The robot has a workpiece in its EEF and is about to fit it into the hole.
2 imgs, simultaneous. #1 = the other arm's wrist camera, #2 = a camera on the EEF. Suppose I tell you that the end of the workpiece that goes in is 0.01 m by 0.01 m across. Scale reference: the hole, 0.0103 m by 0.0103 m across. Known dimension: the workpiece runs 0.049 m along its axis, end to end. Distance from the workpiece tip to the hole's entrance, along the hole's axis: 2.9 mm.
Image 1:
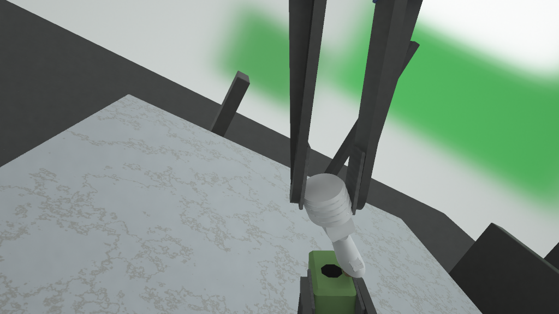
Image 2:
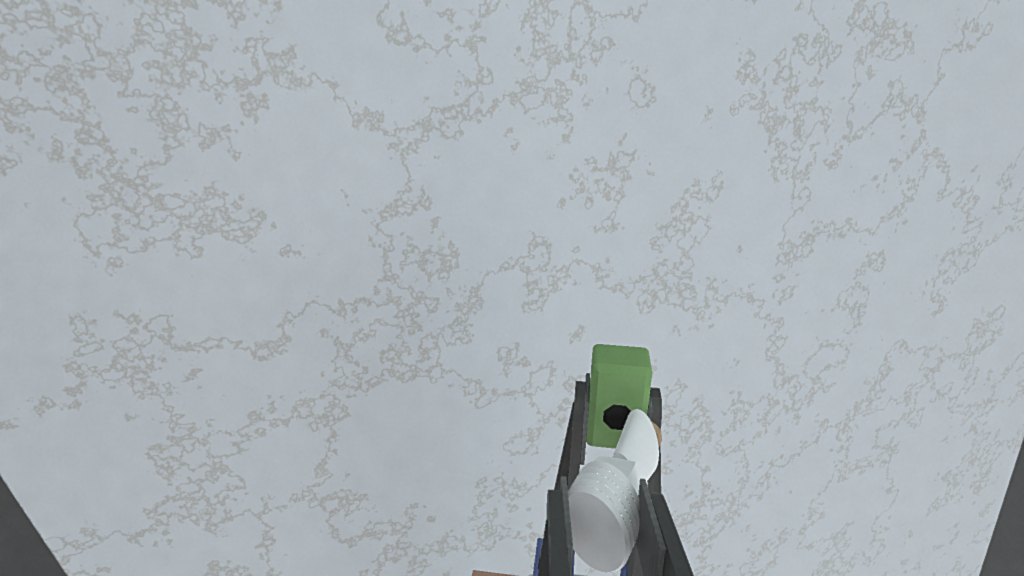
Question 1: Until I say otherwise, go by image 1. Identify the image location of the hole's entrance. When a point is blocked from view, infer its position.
(331, 270)
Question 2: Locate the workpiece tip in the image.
(353, 269)
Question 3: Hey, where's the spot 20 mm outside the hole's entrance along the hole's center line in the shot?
(333, 235)
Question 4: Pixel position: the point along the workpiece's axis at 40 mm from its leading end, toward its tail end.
(326, 202)
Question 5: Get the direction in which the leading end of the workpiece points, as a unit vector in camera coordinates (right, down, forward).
[0.37, 0.87, 0.32]
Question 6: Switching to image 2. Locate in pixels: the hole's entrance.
(618, 417)
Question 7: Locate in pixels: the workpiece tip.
(647, 432)
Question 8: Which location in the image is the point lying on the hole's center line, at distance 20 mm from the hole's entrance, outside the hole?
(620, 454)
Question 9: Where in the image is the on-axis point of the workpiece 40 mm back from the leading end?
(604, 511)
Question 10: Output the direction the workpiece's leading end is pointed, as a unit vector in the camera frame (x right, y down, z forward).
[0.49, -0.38, 0.78]
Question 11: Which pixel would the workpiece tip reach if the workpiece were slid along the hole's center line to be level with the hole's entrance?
(647, 427)
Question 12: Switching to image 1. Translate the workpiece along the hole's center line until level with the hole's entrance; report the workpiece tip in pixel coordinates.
(353, 274)
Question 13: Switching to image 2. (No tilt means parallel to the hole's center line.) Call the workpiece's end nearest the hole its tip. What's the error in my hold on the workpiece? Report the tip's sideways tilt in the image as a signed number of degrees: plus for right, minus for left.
22°
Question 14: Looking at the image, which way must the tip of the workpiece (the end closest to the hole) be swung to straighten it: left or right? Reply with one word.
left
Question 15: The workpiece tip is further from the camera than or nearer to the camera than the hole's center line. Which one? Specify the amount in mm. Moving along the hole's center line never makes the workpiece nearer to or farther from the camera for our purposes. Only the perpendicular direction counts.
Further, 4 mm
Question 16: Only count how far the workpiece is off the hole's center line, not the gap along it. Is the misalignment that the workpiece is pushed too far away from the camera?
Yes
